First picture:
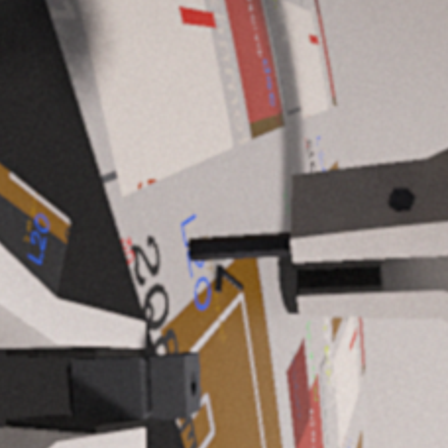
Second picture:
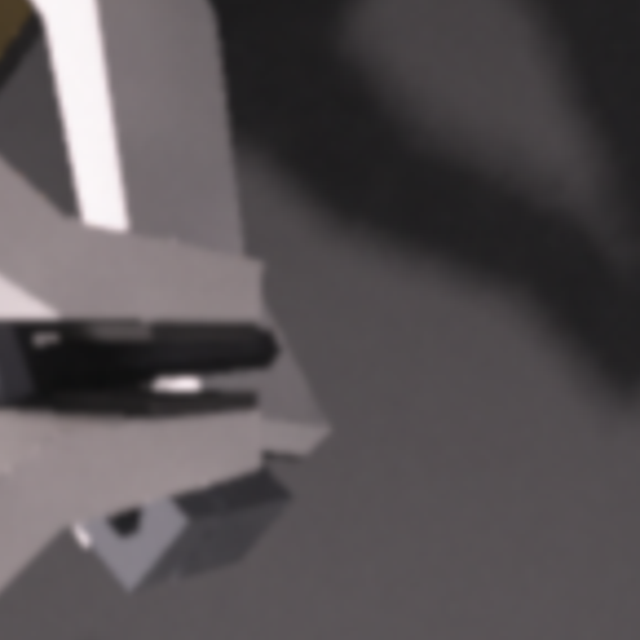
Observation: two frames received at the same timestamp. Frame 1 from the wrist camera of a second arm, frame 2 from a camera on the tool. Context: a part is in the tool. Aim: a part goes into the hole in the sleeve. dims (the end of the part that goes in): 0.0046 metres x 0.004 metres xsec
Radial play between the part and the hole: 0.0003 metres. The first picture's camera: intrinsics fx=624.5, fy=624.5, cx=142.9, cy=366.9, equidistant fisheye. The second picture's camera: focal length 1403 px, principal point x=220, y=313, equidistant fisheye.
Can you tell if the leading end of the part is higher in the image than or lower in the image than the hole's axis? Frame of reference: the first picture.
Higher
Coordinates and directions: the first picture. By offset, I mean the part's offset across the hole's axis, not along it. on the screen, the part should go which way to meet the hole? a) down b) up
a
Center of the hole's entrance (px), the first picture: x=193, y=383
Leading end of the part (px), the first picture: x=189, y=249
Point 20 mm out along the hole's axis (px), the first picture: x=299, y=382
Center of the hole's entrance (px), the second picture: x=124, y=516
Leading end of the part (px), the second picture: x=263, y=347
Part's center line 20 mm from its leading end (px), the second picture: x=150, y=358
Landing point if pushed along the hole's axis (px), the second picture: x=264, y=347
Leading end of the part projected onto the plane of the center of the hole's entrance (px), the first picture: x=188, y=250
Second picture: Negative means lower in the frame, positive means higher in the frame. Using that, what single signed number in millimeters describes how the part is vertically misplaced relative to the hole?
+15.5 mm
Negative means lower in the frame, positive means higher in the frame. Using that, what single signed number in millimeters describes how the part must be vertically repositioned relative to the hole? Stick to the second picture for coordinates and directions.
-15.5 mm
